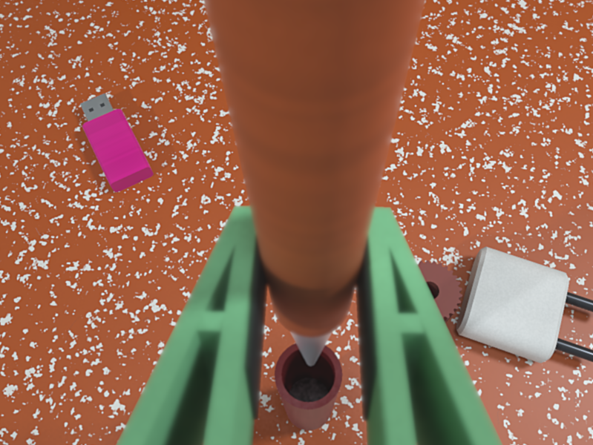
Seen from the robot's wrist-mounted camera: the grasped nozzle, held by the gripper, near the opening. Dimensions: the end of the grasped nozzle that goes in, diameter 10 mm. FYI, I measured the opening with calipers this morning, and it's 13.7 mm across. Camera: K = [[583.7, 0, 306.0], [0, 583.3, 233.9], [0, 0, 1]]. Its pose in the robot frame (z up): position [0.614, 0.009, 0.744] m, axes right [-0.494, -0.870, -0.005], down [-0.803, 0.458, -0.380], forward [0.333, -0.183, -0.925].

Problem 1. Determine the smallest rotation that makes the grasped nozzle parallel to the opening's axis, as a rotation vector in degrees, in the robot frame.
[0, 0, 0]
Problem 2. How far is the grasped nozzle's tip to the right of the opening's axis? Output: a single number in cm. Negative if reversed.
0.06
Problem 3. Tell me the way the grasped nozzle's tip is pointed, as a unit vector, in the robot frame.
[0.00, 0.00, -1.00]
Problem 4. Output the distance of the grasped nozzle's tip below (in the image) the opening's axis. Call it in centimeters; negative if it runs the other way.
-0.06
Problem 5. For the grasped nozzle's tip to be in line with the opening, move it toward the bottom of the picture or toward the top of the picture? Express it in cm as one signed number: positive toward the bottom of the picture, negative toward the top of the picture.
0.06
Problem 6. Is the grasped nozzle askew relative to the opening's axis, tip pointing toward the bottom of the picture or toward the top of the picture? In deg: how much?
0°
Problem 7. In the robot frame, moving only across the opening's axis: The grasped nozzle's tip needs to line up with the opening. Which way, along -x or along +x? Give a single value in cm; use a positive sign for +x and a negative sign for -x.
-0.02
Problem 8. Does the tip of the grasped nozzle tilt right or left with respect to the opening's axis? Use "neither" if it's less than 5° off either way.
neither
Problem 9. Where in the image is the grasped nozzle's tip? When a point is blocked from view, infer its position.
[310, 361]
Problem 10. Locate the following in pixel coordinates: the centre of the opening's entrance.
[308, 374]
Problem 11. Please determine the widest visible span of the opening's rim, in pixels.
55
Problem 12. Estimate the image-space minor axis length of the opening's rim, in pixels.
54
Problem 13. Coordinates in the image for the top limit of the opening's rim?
[308, 347]
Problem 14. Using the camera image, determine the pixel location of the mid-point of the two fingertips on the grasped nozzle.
[312, 238]
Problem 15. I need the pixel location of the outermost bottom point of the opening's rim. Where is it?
[308, 402]
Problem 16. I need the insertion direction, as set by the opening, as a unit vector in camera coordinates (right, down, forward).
[0.01, 0.38, 0.92]
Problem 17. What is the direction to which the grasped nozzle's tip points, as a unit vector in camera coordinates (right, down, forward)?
[0.01, 0.38, 0.92]
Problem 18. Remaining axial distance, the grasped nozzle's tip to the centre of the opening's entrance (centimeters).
Can't tell exactly when looking along the axis: about 1.00 to 2.70 cm. A look from the side would settle it.
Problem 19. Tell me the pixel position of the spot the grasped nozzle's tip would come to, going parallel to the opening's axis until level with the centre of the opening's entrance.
[310, 371]
